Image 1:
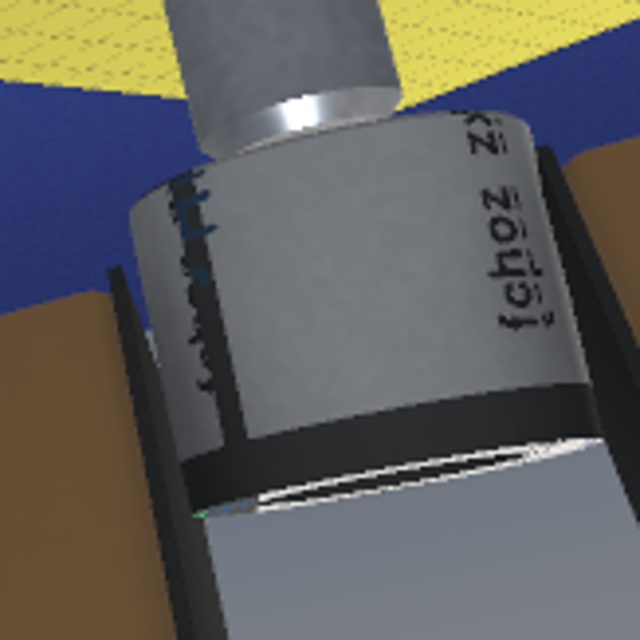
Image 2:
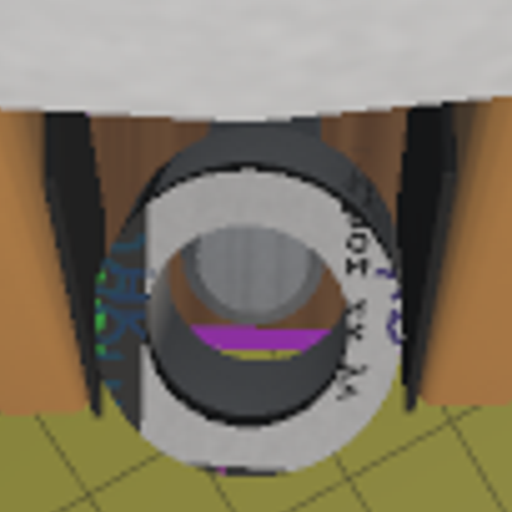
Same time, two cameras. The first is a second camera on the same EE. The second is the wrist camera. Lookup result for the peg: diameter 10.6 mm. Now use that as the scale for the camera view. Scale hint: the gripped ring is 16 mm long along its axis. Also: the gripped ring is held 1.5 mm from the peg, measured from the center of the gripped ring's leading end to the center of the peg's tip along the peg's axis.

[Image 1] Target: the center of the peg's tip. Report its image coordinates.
(305, 143)
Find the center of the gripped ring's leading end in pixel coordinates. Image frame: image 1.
(323, 170)
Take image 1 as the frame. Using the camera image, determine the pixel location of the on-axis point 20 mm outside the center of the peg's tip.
(404, 525)
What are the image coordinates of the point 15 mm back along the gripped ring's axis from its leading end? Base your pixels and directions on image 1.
(386, 456)
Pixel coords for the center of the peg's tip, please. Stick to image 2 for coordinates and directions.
(253, 257)
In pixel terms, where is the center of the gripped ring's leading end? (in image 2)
(260, 269)
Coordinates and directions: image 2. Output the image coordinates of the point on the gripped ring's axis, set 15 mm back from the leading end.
(247, 323)
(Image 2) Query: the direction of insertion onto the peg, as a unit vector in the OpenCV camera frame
[0.04, -0.37, 0.93]
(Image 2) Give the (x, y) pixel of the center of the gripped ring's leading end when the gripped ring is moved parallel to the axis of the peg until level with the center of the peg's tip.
(260, 264)
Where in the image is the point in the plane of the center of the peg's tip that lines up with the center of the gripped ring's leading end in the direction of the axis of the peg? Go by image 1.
(316, 143)
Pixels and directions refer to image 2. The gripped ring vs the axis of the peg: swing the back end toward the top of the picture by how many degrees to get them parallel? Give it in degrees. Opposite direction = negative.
0
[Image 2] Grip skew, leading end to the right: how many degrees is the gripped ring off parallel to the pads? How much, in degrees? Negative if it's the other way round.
4
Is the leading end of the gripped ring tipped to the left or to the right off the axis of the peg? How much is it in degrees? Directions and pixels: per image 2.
right, 2°
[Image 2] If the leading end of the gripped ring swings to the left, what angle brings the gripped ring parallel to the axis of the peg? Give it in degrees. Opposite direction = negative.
2
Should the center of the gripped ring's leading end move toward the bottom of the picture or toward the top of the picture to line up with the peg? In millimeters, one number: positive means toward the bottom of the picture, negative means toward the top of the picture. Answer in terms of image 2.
-1
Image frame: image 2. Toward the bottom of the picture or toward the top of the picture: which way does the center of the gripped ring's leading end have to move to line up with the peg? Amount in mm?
up, 1 mm
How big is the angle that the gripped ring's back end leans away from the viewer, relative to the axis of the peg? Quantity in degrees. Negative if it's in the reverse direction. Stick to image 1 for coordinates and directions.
0
